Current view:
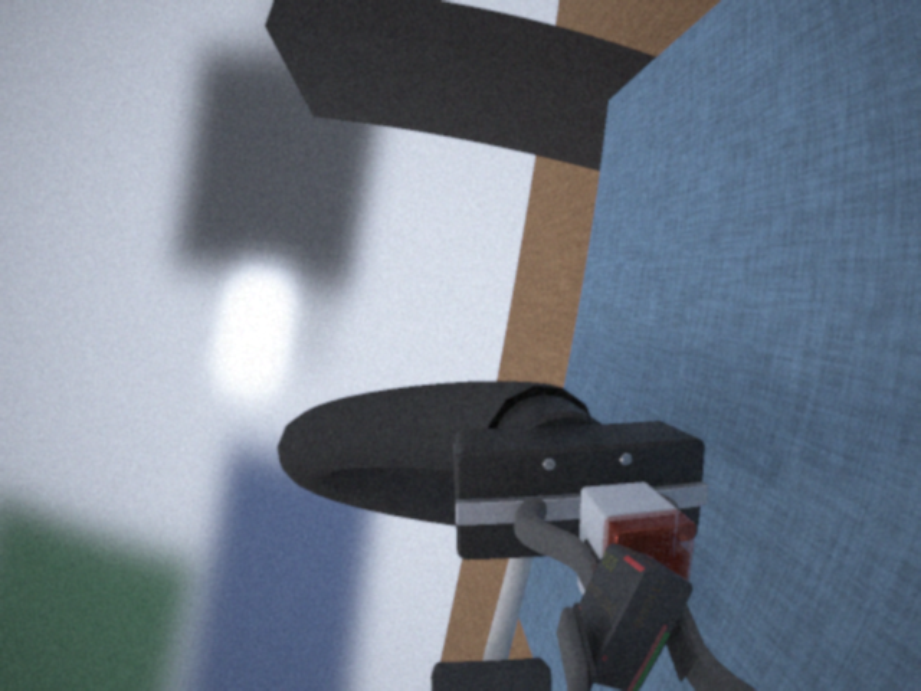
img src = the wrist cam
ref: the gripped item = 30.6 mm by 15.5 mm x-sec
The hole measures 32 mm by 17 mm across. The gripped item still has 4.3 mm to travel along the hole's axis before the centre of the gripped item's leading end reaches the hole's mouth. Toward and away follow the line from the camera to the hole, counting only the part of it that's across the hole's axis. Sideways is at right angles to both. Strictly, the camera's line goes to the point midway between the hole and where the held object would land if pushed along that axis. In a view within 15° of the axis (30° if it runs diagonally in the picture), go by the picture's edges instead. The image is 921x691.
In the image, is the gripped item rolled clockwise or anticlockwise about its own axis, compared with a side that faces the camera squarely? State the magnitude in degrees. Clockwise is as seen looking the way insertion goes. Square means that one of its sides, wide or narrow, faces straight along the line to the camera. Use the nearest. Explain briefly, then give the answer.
Across its leading end, its midline runs from (584, 643) to (631, 551)
Square to the camera, that would run from (567, 632) to (647, 563)
So it's rolled about 25° anticlockwise
Answer: anticlockwise, 25 degrees
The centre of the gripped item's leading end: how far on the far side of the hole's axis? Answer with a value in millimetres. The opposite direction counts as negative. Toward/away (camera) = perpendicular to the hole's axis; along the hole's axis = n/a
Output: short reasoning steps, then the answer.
Leading end at (608, 598), hole at (651, 589)
Gap along the axis ≈ 4.3 mm
Pushed straight in, it lands at (604, 591)
Its miss has a component of 24.3 px nearer to the camera
Scale that way ≈ 2.73 px/mm
Offset = 24.3 / 2.73 = 8.9 mm
Answer: -8.9
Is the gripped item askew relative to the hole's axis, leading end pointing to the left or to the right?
left
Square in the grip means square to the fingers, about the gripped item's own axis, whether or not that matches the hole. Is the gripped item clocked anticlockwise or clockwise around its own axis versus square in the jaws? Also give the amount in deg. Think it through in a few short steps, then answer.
Across its leading end, its midline runs from (584, 643) to (631, 551)
Square in the fingers, that would run from (606, 644) to (609, 549)
So it's rolled about 26° clockwise
Answer: clockwise, 26 degrees
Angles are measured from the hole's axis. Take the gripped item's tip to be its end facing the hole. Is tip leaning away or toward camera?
away
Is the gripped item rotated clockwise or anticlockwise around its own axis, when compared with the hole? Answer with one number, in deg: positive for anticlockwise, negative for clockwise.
-26
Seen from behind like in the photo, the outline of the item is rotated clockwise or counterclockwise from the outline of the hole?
clockwise
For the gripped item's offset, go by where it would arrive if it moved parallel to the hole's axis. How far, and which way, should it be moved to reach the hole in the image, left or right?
11.6 mm right
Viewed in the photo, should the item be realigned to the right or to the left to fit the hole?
Right
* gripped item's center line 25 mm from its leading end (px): (640, 633)
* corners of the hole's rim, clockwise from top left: (628, 543), (684, 536), (671, 629), (619, 638)
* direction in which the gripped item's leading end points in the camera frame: [-0.03, 0.14, 0.99]
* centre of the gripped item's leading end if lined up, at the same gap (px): (656, 596)
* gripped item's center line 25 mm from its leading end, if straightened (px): (636, 648)
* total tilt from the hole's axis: 10 degrees
